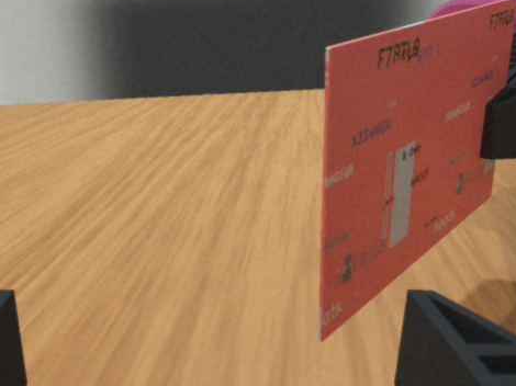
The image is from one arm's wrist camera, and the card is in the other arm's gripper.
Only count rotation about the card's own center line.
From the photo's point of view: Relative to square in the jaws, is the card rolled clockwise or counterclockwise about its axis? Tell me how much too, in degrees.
0°
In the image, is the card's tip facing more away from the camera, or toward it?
toward
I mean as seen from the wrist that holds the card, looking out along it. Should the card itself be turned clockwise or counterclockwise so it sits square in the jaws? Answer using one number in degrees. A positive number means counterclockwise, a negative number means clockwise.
0
